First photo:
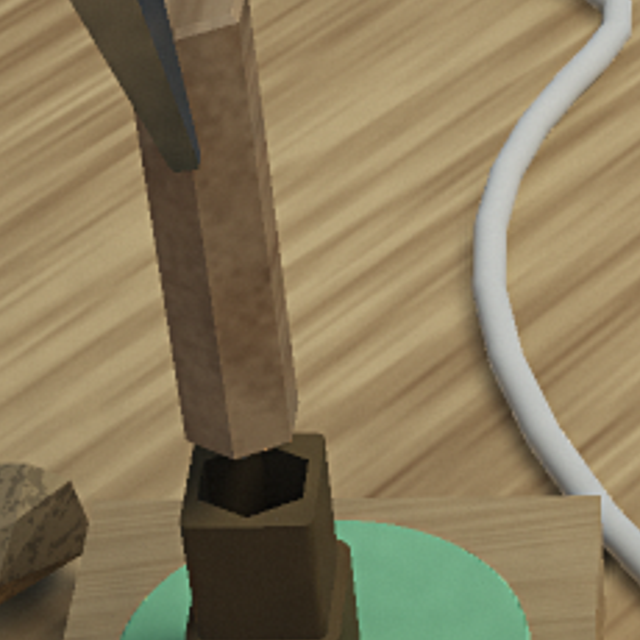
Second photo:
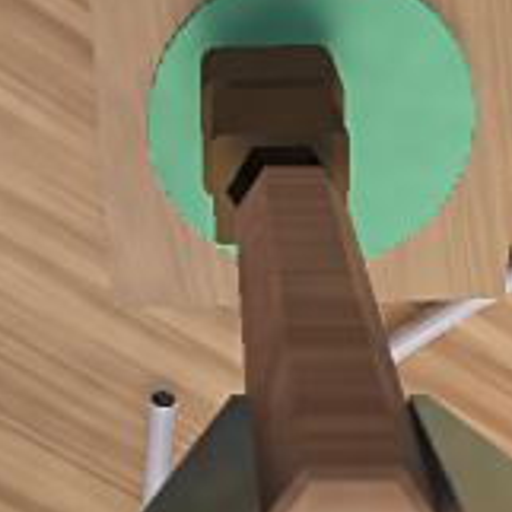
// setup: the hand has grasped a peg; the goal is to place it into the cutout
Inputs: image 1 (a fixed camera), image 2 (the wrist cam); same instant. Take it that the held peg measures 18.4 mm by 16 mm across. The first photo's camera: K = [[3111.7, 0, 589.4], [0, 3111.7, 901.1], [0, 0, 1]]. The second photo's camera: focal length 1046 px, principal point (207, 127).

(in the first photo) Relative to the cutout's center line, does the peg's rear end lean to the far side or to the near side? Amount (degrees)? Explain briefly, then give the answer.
Tip at (243, 427)
50 mm back along its center line: (202, 137)
If it were straight, that would be at (202, 137)
The difference has a component of 0.0 px to the far side
At about 3.87 px/mm, that's 0.0 / 3.87 = 0.0 mm
Its rear end leans asin(0.0 / 50) = 0° that way
So: 0°
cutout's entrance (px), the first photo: (253, 479)
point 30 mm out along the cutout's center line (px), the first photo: (230, 315)
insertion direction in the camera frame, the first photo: [0.03, 0.70, 0.72]
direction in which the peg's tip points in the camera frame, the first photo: [0.03, 0.70, 0.72]
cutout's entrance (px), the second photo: (281, 190)
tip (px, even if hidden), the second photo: (291, 210)
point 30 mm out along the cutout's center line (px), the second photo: (295, 280)
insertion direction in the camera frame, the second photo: [0.00, -0.37, 0.93]
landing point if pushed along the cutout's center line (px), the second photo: (287, 186)
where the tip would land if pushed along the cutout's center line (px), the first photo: (249, 475)
